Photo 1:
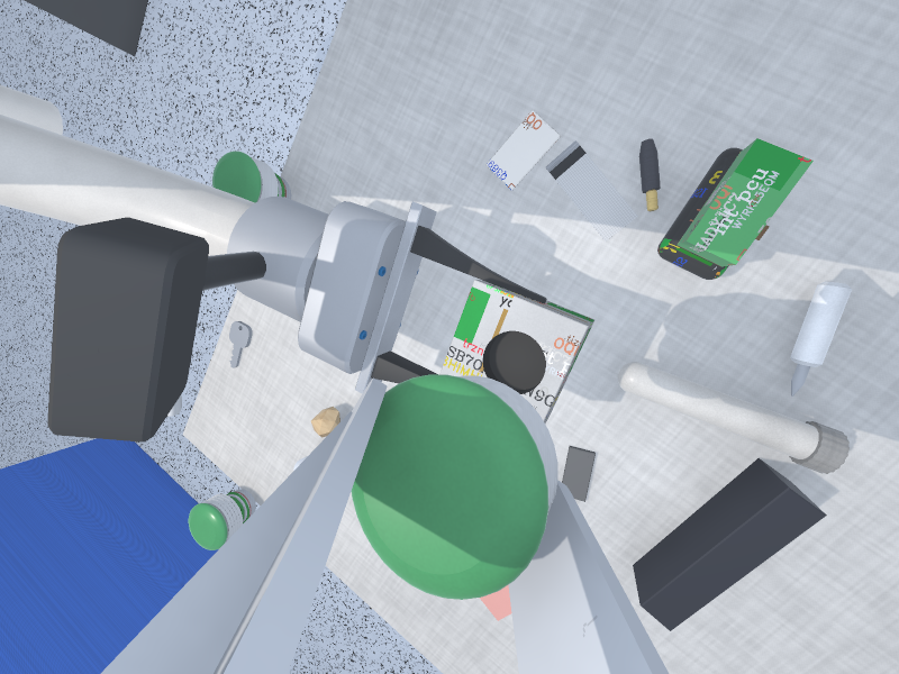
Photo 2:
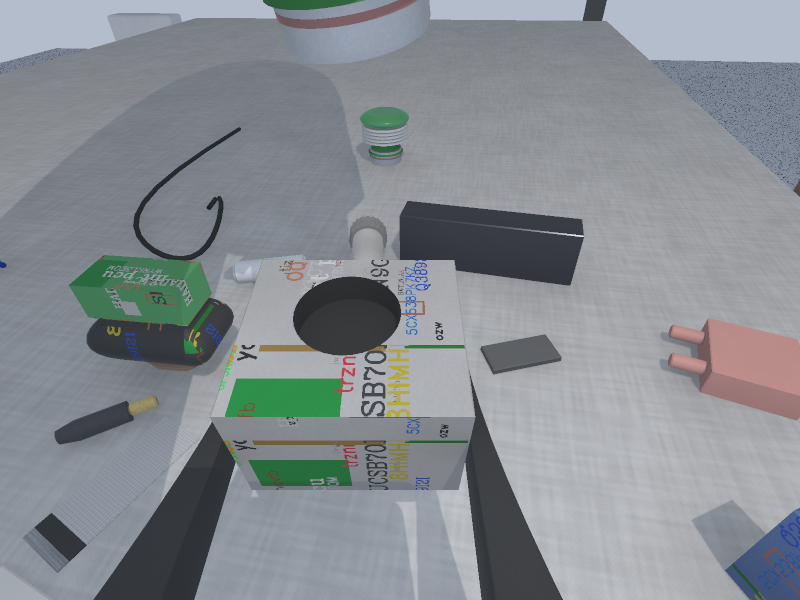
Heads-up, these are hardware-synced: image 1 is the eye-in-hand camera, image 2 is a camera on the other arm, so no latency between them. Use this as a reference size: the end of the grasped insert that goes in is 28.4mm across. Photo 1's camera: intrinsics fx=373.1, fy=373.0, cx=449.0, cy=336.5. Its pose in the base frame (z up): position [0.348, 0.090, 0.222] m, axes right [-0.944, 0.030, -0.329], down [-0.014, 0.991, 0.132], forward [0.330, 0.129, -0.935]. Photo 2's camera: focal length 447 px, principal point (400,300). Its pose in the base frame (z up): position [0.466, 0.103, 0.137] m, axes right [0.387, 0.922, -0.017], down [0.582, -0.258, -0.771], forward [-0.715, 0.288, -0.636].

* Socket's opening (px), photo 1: (513,363)
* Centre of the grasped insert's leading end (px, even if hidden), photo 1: (497,442)
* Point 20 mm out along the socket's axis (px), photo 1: (499,371)
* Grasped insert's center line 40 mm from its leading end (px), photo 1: (433,486)
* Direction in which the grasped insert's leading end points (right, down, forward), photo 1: [0.42, 0.05, 0.91]
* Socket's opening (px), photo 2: (347,312)
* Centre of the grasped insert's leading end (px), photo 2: (358,34)
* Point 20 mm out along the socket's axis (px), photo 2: (340,254)
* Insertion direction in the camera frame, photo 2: [0.00, 0.71, 0.71]
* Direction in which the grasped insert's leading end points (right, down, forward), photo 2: [0.15, 0.65, 0.74]
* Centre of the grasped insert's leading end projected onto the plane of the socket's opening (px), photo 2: (372,273)
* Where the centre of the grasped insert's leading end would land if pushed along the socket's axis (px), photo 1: (540,390)

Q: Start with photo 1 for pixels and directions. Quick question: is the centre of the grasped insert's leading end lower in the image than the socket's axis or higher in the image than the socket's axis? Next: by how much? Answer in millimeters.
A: Lower, 11 mm

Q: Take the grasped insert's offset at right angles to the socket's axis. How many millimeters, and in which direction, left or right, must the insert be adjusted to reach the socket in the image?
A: 12 mm, left

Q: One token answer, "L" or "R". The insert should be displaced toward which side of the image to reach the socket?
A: L

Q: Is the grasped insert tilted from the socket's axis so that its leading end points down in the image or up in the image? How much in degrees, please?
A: Down, 9.2 degrees

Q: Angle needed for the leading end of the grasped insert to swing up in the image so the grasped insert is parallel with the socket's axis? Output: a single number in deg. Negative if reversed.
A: 9.2

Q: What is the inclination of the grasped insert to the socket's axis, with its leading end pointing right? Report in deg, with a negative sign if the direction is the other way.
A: 0.2
